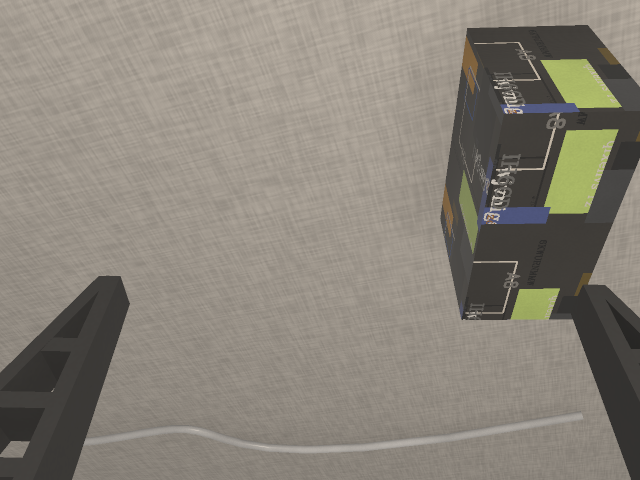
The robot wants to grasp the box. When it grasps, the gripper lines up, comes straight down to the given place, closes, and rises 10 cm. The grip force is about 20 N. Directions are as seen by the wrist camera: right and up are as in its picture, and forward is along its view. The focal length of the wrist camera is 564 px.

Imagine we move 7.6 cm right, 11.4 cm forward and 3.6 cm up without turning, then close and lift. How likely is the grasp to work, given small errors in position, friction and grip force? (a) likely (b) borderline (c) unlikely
a

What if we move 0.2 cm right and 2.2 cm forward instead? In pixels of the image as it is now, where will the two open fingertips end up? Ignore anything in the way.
(167, 281) and (543, 288)

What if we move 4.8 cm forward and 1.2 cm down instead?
(183, 315) and (498, 321)

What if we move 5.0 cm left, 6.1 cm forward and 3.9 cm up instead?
(30, 145) and (320, 150)

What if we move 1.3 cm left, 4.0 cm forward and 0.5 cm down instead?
(129, 296) and (460, 302)

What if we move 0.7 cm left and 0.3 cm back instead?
(81, 291) and (546, 300)
